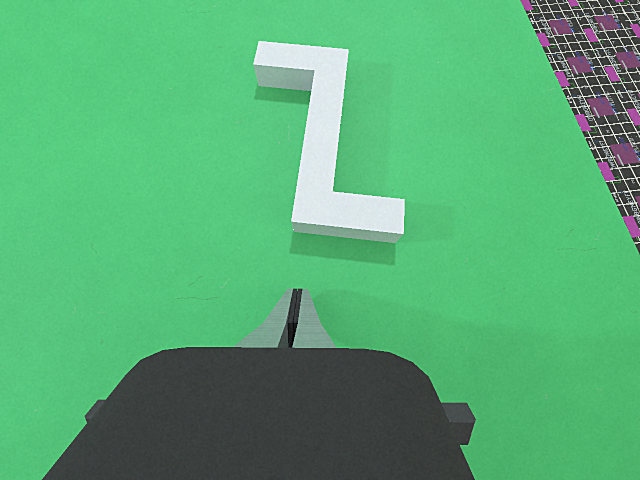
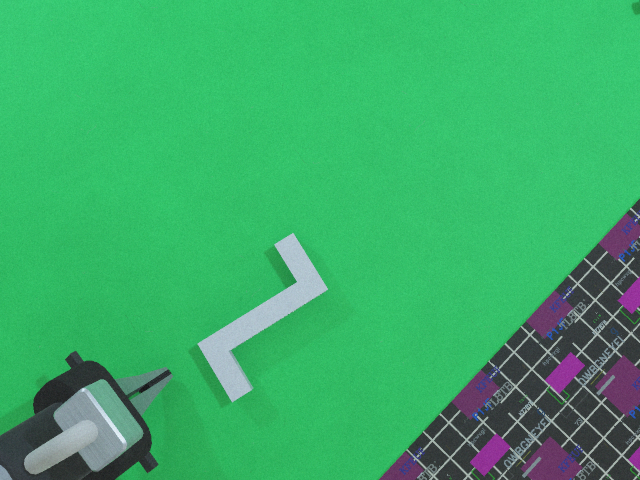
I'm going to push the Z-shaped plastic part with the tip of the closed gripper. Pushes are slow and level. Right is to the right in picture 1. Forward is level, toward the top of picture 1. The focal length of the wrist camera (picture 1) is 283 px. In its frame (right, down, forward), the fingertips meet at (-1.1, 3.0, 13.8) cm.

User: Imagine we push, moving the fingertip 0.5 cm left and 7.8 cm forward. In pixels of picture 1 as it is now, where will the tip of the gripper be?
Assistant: (291, 160)

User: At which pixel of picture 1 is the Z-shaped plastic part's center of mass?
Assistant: (322, 135)

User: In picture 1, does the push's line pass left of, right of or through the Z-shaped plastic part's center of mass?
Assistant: Left of it

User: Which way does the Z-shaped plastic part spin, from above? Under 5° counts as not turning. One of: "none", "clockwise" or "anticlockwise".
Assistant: clockwise

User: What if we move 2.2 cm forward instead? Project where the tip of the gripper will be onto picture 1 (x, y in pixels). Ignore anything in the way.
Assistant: (299, 256)
